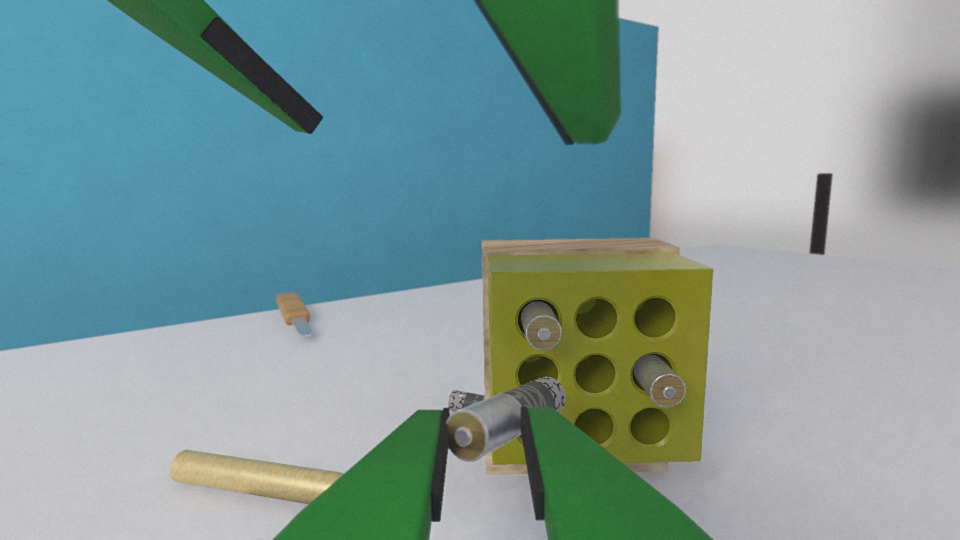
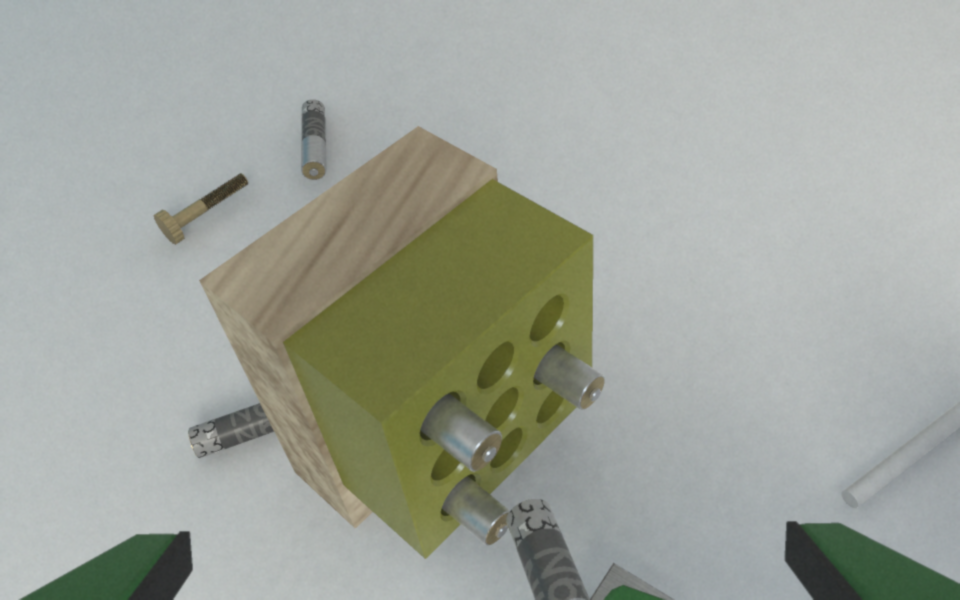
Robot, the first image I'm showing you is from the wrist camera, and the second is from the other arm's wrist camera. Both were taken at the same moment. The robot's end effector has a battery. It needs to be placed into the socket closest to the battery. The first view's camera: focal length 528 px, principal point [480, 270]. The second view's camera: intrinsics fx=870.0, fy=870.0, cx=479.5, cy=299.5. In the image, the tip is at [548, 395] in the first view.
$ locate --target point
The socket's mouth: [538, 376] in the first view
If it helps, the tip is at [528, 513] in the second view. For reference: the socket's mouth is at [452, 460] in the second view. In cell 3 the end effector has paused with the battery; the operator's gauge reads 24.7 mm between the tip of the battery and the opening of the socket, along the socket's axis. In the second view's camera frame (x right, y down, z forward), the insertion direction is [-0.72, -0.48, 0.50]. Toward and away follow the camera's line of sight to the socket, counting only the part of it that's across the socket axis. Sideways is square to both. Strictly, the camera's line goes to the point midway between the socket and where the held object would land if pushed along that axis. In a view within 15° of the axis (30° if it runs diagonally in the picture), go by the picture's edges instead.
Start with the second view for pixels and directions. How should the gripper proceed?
Swing the battery's back end 23.9° toward the top of the picture and 21.7° further from the camera, pivoting on its tip. Move the battery 1.3 mm toward the bottom of the picture and 3.9 mm further from the camera. Then slide it straight in.
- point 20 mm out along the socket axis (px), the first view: [546, 402]
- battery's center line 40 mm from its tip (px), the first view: [475, 431]
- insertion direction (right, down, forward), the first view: [0.00, -0.18, 0.98]
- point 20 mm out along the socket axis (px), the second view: [514, 509]
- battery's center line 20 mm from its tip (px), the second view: [557, 587]
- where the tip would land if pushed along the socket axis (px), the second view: [450, 451]
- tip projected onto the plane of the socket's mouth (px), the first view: [538, 363]
